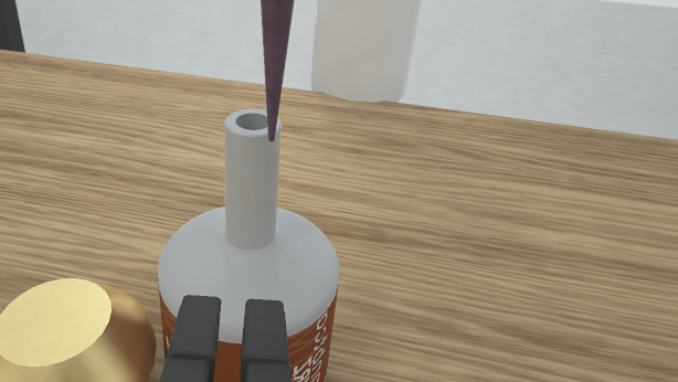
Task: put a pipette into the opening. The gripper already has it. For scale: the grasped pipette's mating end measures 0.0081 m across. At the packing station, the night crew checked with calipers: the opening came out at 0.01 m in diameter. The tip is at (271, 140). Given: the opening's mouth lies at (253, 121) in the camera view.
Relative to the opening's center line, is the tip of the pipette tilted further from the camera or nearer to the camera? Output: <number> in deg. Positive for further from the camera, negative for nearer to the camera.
0

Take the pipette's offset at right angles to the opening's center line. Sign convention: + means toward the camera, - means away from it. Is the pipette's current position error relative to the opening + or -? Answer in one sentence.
The error is +.

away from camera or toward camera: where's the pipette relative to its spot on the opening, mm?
toward camera, 10 mm
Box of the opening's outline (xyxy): [235, 113, 270, 130]
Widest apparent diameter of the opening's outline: 35 px
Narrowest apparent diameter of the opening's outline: 17 px
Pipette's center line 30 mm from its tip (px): (276, 32)
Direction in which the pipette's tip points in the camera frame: [-0.05, 0.88, 0.48]

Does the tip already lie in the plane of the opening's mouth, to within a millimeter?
Yes
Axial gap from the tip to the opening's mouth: 0 mm
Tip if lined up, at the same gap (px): (253, 120)
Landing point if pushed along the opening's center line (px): (271, 140)
